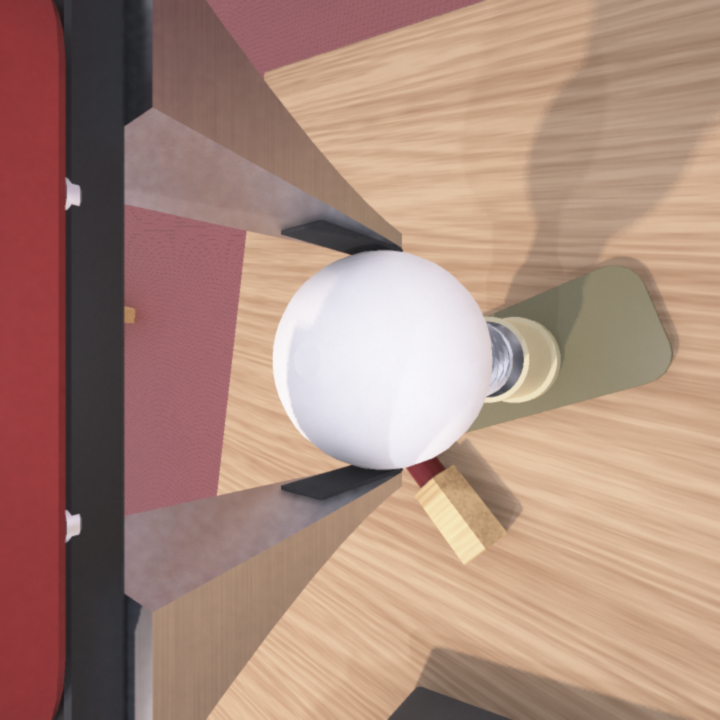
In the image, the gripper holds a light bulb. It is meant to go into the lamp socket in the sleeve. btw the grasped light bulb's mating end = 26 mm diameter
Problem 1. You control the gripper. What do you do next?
It's lined up and straight, so push it straight in.

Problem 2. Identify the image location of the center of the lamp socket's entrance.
(485, 359)

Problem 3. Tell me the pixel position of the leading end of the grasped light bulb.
(477, 360)

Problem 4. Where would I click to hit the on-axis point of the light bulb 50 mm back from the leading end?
(397, 360)

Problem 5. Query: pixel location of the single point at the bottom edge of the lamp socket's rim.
(485, 397)

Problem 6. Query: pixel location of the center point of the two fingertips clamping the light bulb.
(383, 360)

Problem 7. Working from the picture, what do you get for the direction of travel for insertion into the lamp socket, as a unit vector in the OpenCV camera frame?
[0.61, 0.00, 0.79]

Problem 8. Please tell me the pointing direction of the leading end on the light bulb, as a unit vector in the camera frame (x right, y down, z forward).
[0.61, 0.00, 0.79]

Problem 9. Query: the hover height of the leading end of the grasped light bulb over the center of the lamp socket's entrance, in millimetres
6.9 mm

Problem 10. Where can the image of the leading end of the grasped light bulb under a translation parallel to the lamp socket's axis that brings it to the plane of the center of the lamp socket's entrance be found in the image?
(485, 360)
